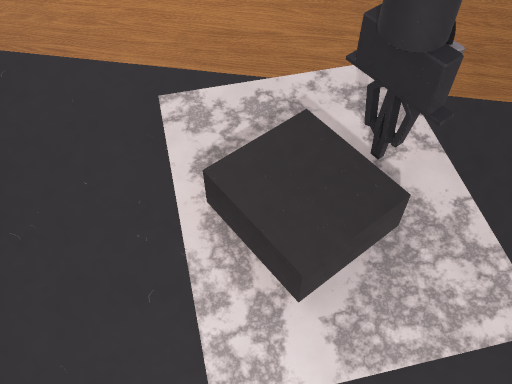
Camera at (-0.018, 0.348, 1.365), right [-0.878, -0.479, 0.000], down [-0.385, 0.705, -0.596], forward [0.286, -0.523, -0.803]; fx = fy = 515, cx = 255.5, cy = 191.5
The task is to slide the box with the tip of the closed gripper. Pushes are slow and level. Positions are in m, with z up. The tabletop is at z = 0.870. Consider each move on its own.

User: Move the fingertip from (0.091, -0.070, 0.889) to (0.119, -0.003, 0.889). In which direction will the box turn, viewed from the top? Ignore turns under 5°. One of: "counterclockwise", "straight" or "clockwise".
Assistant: counterclockwise

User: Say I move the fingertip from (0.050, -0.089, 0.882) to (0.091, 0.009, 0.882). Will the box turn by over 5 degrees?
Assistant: No.

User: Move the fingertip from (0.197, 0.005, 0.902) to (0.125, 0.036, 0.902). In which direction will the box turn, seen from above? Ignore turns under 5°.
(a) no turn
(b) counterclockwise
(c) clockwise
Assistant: b

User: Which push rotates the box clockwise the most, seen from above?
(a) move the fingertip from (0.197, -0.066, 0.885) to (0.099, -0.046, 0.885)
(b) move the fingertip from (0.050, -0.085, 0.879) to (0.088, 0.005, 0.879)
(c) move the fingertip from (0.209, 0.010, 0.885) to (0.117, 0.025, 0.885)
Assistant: (a)

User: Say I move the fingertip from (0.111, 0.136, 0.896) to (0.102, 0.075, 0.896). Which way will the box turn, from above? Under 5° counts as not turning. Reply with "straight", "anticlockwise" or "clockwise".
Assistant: straight

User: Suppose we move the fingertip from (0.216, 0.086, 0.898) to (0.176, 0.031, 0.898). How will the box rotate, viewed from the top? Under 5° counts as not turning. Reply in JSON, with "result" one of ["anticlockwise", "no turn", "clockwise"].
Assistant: {"result": "clockwise"}

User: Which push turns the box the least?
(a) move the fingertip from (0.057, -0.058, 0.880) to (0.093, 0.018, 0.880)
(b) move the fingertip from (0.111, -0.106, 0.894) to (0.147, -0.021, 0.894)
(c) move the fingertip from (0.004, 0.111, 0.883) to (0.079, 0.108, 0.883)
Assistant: (a)
